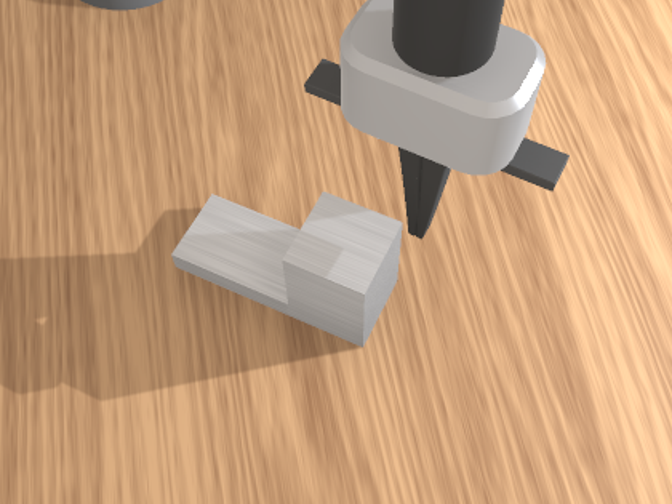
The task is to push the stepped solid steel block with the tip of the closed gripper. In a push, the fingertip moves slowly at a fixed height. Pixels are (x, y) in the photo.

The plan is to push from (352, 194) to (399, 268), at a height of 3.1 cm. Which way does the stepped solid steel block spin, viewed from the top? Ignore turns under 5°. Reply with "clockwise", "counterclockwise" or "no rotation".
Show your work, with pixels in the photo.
In the photo, it goes mostly down.
The center of mass is at (317, 266). Projected to the push's height, it's at (316, 258).
The push's line passes right of the center of mass.
Pushing down, right of the center of mass, turns it clockwise.
Answer: clockwise
